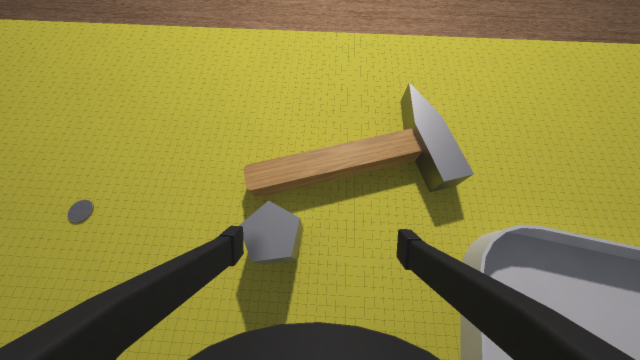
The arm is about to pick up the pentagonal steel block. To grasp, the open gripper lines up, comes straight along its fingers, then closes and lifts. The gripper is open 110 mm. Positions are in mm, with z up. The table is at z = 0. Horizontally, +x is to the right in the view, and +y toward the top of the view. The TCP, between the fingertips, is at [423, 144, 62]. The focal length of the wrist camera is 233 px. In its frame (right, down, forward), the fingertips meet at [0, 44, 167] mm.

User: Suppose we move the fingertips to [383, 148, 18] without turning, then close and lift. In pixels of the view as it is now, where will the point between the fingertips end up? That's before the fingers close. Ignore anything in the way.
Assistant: [275, 243]

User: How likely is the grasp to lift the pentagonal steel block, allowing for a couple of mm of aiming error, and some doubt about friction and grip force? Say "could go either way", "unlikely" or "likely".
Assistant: likely

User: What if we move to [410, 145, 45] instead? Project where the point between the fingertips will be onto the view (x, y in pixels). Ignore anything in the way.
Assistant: [302, 243]

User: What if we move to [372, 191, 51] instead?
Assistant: [258, 186]

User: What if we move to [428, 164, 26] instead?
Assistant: [324, 224]
